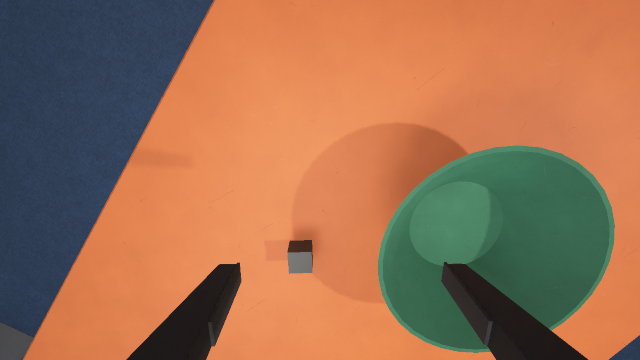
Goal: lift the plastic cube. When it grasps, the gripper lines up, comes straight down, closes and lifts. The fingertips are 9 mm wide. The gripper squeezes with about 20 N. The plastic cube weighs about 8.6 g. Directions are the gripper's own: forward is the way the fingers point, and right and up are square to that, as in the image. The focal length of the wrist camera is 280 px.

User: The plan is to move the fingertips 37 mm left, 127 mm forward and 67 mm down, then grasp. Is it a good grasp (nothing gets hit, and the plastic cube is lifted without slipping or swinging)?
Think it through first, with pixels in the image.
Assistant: Open fingertips: (242, 252) and (332, 251)
Their height above the table: 12 mm
Way in: clear.
The fingers overlap it by 9 mm from their tips.
Width at the pads: 21 mm
Once gripped, the pads press on it head-on.
Weight: about 8.6 g
Center of mass: (300, 256), 5 mm horizontally from the middle of where it's gripped
The pads can hold that.
Answer: Yes.

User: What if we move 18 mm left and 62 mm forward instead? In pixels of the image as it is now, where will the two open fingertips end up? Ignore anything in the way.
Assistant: (237, 212) and (369, 212)

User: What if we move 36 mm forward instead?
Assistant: (258, 231) and (413, 231)

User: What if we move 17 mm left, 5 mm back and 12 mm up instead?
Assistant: (189, 253) and (407, 253)

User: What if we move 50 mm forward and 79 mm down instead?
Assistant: (270, 330) and (394, 329)

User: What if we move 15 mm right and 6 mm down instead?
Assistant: (278, 283) and (476, 283)

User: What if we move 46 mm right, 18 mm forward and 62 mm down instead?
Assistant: (345, 352) and (498, 351)

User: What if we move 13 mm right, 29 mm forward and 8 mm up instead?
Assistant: (281, 223) and (445, 222)
